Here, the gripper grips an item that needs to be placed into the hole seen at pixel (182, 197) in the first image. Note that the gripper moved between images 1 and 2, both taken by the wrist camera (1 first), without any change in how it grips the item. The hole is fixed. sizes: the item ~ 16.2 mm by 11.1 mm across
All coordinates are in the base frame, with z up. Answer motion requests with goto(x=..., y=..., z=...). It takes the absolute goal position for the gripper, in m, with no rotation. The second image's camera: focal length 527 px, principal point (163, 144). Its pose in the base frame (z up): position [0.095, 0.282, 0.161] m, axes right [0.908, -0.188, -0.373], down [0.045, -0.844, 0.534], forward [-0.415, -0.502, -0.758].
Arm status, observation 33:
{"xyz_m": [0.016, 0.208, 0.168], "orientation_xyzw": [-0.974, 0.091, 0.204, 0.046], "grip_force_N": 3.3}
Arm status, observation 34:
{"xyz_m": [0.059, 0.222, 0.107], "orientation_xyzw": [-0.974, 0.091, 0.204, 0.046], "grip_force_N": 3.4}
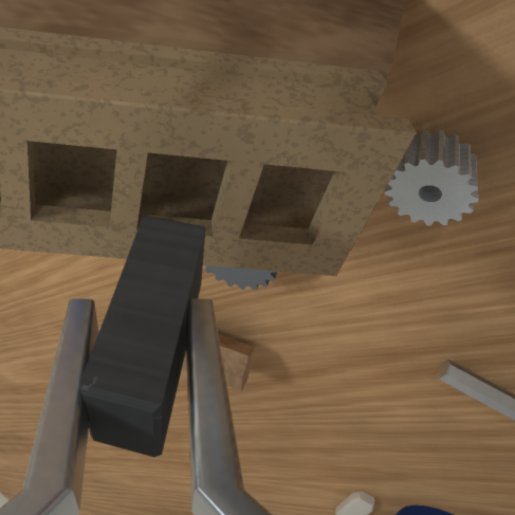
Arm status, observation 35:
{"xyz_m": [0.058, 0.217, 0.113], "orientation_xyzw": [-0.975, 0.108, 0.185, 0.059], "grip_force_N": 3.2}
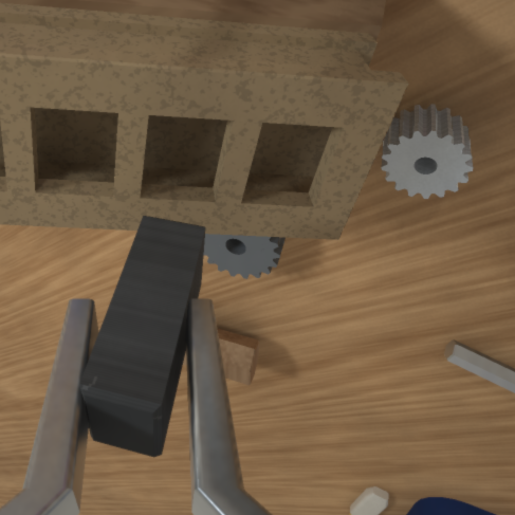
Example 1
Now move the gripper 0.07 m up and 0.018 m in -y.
goto(x=0.058, y=0.199, z=0.183)

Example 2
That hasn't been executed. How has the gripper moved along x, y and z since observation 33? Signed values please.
[0.042, 0.009, -0.055]
